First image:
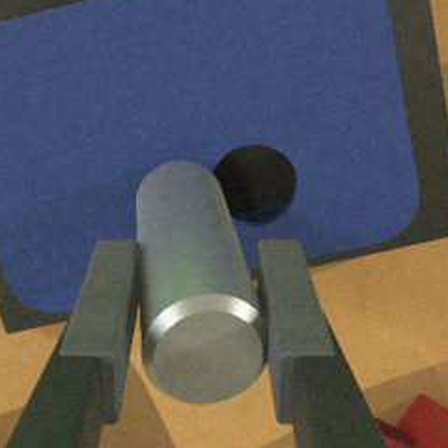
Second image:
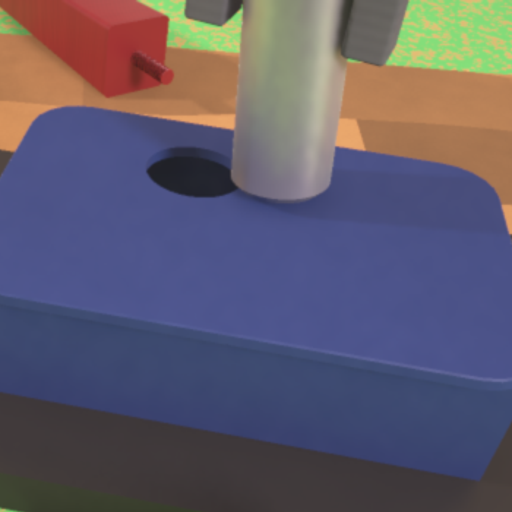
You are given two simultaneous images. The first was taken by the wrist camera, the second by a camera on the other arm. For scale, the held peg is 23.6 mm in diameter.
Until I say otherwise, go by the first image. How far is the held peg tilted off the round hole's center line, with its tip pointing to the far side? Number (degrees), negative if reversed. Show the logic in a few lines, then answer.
Tip at (179, 197)
50 mm back along its center line: (199, 307)
If it were straight, that would be at (170, 299)
The difference has a component of 10.4 px to the far side
At about 4.46 px/mm, that's 10.4 / 4.46 = 2.3 mm
Its back end leans asin(2.3 / 50) = 3° that way, so its tip points to the near side
Answer: -3
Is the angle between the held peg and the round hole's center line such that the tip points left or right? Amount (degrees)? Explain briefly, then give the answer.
Tip at (179, 197)
50 mm back along its center line: (199, 307)
If it were straight, that would be at (170, 299)
The difference has a component of 28.1 px right
At about 5.02 px/mm, that's 28.1 / 5.02 = 5.6 mm
Its back end leans asin(5.6 / 50) = 6° that way, so its tip points left
Answer: Left, 6°
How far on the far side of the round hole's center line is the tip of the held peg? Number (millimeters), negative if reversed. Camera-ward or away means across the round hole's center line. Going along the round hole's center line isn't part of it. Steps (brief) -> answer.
The first image: tip at (179, 197), round hole at (253, 186)
The second image: tip at (279, 184), round hole at (194, 171)
Let g be the gap along the axis, d the offset away from the first image's camera, and s the offset to the right in the first image
s ≈ -20.9 mm
In the first image it looks -0.9 mm out along the axis: 0.39 g + 0.91 d + 0.14 s = -0.9
In the second image it looks -0.4 mm out along the axis: 0.87 g + 0.48 d + 0.11 s = -0.4
Solving: g = 1.2 mm, d = 1.7 mm
Answer: 1.7
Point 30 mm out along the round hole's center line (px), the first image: (264, 236)
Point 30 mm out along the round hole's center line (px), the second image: (212, 52)
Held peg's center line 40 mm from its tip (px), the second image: (297, 13)
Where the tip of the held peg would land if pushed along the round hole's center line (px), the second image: (278, 189)
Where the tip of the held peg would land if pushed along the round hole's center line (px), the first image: (179, 195)
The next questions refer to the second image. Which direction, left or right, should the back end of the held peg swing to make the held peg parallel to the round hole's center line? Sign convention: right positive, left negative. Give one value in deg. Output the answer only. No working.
6
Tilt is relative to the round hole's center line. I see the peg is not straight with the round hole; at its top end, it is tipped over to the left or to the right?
It is tipped to the left.
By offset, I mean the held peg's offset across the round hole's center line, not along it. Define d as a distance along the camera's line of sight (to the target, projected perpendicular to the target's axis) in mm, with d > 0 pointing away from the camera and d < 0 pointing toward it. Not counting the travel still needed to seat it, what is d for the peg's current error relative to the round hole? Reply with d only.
-2.0
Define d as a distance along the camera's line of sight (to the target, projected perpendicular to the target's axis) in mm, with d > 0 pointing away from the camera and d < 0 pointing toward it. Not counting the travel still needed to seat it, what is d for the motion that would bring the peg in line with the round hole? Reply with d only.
2.0
